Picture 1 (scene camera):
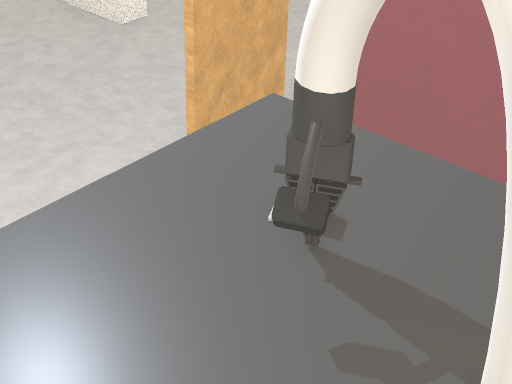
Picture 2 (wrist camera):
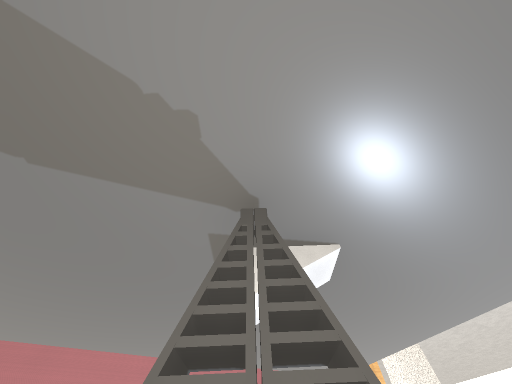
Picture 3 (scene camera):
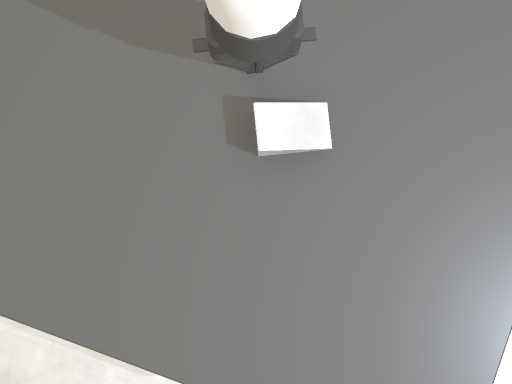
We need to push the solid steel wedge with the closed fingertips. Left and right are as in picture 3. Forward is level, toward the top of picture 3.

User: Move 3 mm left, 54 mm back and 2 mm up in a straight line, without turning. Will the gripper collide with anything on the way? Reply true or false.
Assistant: true
